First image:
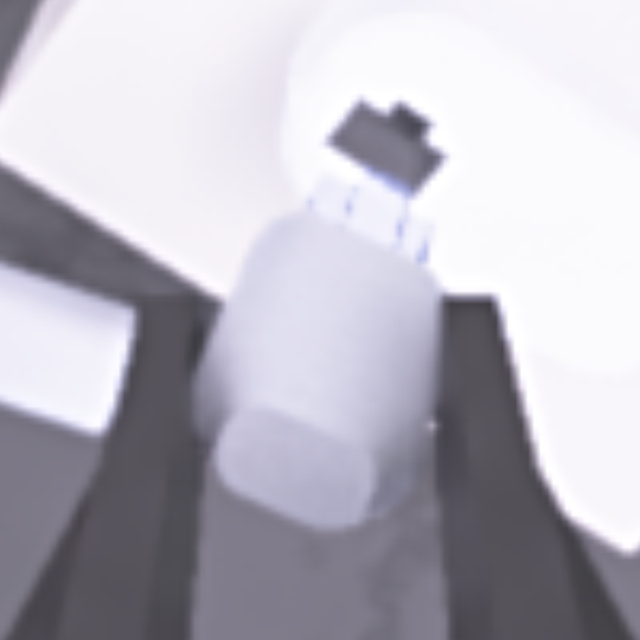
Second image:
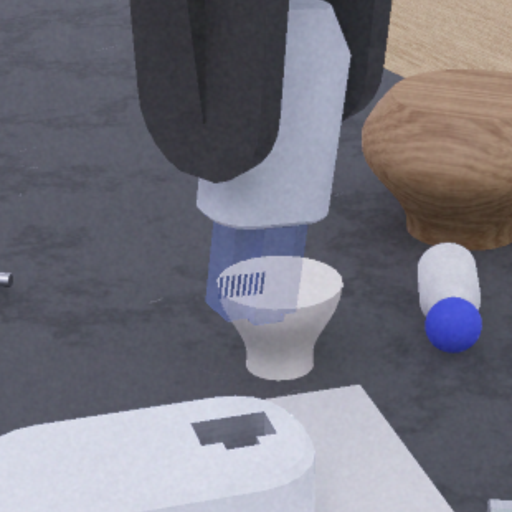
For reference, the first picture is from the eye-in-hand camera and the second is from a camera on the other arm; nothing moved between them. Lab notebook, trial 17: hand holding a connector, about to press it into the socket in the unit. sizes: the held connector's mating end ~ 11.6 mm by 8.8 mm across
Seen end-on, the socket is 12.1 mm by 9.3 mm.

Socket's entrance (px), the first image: [386, 149]
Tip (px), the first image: [364, 224]
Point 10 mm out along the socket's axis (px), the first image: [385, 193]
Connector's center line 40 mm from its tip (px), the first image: [302, 440]
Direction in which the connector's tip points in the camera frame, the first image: [0.14, -0.36, 0.92]
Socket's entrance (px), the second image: [233, 428]
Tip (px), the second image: [250, 308]
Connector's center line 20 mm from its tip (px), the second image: [266, 177]
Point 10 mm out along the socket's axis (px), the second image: [232, 371]
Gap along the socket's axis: 20.4 mm
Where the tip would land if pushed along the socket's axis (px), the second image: [252, 427]
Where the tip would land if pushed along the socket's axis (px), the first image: [368, 130]
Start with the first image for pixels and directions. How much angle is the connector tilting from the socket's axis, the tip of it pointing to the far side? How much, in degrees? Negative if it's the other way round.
+4
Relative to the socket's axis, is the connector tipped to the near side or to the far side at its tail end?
Near side
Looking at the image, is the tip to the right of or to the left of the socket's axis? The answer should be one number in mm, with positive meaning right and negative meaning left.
-1.9
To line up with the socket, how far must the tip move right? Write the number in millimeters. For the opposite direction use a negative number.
+1.9
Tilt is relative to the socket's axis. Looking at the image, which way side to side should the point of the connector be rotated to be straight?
Left
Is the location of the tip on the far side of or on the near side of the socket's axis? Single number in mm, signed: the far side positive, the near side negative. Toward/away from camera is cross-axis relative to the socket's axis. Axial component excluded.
-2.1
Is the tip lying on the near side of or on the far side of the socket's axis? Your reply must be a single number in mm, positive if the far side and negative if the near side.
-2.1
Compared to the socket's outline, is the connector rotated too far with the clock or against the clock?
against
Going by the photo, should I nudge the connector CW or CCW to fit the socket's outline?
Nudge it 12° CW.
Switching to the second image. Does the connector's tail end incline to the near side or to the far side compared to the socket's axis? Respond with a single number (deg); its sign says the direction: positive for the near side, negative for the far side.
-2
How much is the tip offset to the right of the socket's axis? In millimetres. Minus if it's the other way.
+2.8
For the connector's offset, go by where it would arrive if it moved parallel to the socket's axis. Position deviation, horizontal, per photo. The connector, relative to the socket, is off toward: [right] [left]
Right
